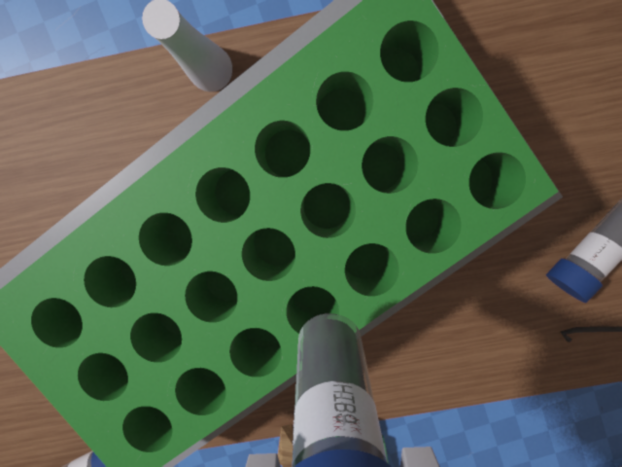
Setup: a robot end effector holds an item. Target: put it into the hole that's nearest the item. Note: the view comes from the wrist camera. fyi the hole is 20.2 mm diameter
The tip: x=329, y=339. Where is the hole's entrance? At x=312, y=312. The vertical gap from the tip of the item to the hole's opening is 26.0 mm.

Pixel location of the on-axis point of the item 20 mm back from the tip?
x=333, y=383
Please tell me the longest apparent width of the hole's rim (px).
53 px
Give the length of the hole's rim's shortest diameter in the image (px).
51 px
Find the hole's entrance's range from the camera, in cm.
15.2 cm
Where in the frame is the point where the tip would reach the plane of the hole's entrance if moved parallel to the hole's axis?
x=327, y=311
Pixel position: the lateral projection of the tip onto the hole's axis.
x=311, y=340
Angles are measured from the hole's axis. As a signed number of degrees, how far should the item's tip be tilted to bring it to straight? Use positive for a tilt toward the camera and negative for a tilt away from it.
-12°
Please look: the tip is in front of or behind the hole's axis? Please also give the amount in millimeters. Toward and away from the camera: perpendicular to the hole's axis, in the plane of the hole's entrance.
In front, 0.4 mm
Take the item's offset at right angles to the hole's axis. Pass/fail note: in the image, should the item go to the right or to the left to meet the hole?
To the left
